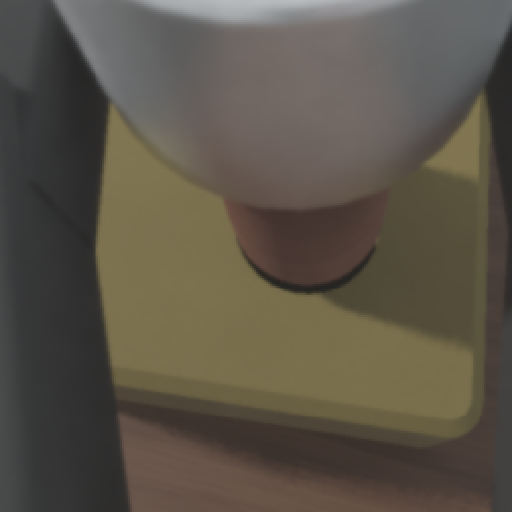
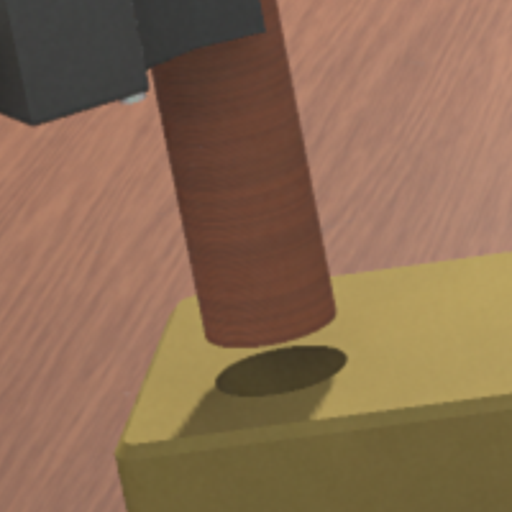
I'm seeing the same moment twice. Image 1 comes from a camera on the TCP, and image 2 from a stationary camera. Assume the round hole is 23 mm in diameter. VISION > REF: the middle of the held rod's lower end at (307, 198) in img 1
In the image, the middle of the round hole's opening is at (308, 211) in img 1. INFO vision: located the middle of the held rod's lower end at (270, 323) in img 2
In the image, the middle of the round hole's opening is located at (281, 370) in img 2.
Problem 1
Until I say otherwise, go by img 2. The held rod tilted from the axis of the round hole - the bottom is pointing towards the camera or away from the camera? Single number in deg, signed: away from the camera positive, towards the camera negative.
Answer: 0
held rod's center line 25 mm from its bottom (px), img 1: (304, 147)
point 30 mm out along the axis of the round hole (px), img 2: (248, 205)
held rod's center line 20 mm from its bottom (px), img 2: (248, 212)
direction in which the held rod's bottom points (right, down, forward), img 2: [0.17, 0.94, 0.31]
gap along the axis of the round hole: 9 mm
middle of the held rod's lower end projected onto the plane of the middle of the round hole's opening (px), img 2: (280, 370)
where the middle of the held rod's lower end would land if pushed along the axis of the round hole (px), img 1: (308, 212)
